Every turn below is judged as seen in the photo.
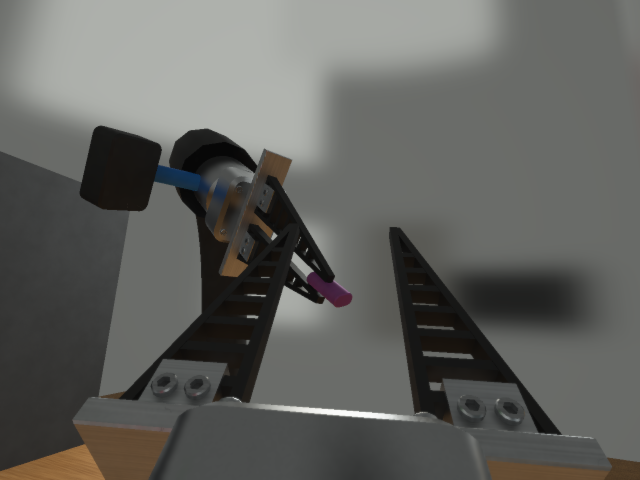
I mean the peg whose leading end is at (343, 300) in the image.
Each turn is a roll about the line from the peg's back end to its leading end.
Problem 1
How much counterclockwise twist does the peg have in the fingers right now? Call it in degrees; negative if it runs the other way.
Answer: +18
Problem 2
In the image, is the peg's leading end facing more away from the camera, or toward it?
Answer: toward
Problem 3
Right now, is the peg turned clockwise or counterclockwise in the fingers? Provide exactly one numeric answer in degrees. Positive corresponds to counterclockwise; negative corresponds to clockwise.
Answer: +18
